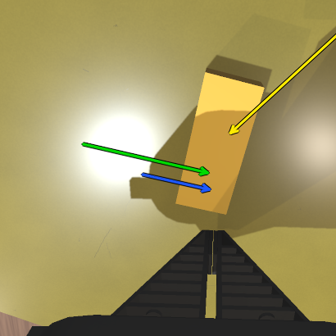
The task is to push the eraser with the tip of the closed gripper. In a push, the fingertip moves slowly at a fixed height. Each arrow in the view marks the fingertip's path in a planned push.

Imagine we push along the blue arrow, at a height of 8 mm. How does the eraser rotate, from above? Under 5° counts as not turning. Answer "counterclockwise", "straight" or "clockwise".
counterclockwise

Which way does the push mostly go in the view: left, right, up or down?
right
